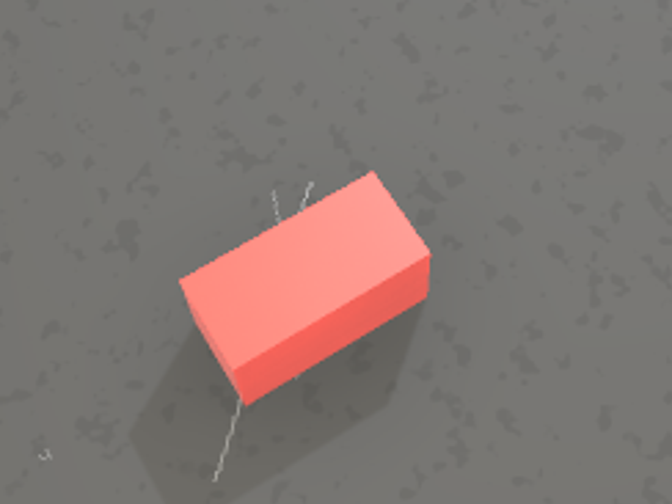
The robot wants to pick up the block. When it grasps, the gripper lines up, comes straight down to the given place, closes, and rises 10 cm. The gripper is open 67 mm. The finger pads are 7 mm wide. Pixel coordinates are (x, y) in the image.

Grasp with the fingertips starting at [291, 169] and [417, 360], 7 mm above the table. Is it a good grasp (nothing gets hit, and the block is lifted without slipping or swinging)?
Yes
